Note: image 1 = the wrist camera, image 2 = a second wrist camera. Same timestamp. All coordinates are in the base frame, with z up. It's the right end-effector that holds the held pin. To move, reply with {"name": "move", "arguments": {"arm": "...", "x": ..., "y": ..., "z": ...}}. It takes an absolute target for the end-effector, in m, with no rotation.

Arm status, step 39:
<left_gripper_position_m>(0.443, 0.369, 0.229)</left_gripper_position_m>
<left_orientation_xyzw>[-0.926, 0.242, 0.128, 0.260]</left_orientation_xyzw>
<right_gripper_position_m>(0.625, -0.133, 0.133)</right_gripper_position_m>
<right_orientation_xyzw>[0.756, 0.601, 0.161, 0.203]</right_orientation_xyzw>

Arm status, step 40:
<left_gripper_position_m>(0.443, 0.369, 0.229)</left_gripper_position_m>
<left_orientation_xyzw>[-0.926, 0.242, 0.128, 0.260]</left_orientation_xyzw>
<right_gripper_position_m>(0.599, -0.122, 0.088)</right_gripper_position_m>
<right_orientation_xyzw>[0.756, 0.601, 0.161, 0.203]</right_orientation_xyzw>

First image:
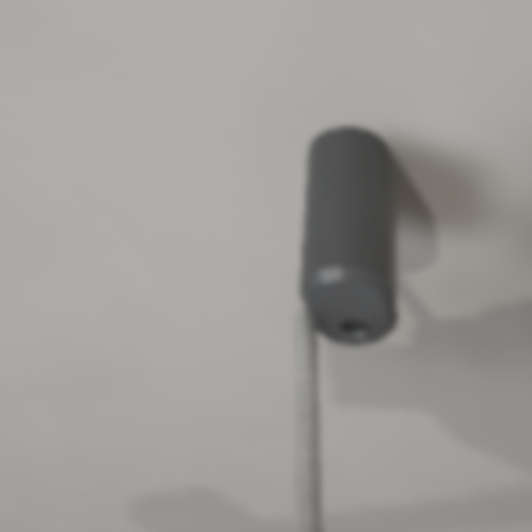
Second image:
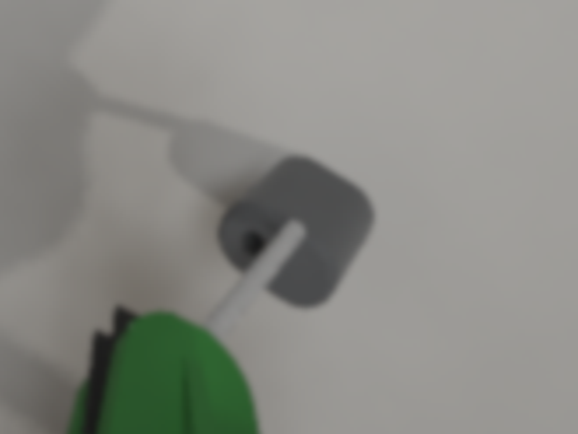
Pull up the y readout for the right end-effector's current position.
-0.122
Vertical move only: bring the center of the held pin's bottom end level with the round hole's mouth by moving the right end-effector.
{"name": "move", "arguments": {"arm": "right", "x": 0.599, "y": -0.122, "z": 0.088}}
